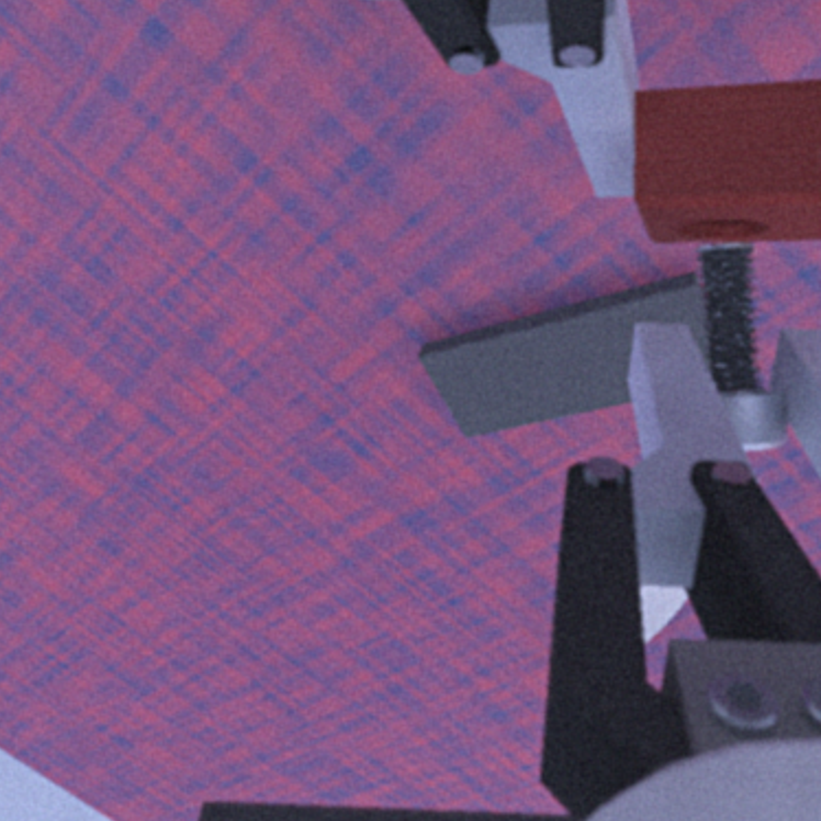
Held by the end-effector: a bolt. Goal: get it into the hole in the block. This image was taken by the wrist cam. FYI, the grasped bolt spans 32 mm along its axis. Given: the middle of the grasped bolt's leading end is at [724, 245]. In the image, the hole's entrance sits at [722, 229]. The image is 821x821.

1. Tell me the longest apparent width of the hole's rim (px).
68 px

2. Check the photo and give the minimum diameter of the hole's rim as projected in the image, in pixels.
14 px

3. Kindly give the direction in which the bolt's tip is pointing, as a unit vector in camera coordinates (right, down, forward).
[-0.06, -1.00, 0.04]

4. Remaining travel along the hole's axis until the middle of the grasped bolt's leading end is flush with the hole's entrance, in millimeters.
3 mm

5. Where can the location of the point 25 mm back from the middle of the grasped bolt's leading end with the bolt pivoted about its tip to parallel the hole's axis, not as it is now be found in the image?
[724, 399]

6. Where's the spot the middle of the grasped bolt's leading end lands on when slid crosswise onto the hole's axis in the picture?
[722, 247]

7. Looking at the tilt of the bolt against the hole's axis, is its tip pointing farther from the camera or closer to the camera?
Closer

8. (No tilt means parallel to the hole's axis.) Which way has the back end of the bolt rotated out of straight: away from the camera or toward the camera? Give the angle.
Away from the camera, 7°

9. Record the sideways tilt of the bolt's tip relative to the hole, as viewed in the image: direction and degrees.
Left, 4°

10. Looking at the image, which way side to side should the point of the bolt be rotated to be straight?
Right

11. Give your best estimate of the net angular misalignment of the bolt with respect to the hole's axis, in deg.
8°
